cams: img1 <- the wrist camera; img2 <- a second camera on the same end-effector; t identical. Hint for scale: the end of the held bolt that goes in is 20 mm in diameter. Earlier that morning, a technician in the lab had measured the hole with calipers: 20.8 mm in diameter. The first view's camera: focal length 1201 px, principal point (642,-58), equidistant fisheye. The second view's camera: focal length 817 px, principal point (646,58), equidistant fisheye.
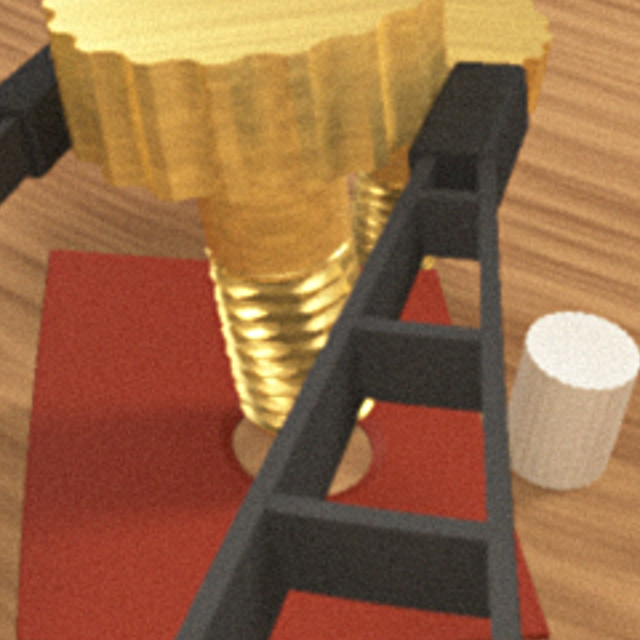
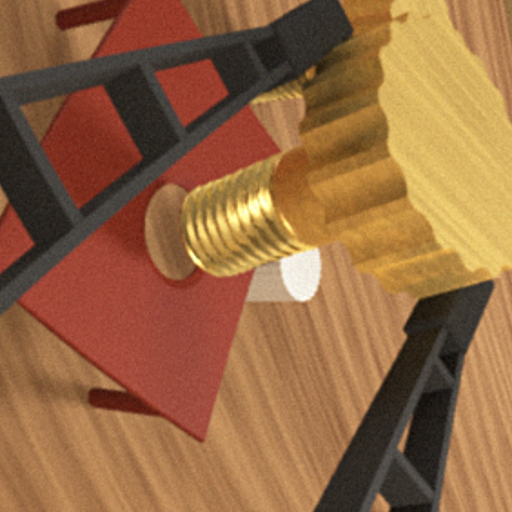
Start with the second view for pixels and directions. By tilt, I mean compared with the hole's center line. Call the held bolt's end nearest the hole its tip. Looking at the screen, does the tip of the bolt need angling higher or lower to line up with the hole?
Higher

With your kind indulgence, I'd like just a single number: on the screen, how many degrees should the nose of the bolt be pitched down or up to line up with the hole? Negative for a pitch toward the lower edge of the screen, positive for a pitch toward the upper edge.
+12°

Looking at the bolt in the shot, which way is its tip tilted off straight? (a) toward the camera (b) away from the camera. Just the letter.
b

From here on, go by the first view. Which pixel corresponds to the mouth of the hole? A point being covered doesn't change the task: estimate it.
(303,439)

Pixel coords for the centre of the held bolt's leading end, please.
(309,398)

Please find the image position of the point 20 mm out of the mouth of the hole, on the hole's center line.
(314,342)

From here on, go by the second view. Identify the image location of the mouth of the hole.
(179,231)

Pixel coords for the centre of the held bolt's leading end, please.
(211,232)

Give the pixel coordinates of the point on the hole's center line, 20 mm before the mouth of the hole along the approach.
(251,229)

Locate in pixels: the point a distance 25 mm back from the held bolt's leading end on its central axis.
(295,202)

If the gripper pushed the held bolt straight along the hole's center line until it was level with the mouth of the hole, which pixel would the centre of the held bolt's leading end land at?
(179,233)

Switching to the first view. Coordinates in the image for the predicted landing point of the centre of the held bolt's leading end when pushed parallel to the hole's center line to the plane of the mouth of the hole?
(305,441)
